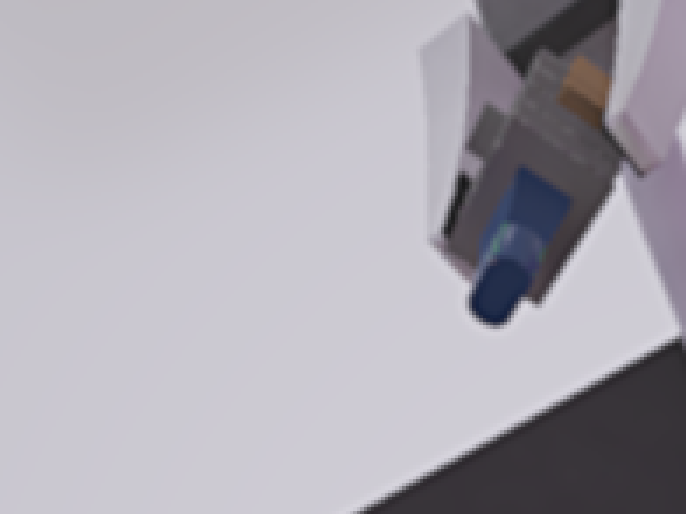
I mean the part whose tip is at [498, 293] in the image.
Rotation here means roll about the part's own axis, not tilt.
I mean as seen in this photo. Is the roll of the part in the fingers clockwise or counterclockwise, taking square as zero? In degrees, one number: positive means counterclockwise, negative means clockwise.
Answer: 23

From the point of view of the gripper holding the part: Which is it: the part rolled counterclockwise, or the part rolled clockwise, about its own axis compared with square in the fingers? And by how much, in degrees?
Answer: Clockwise, 23°

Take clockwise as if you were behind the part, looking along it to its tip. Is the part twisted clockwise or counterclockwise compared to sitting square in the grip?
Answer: Clockwise
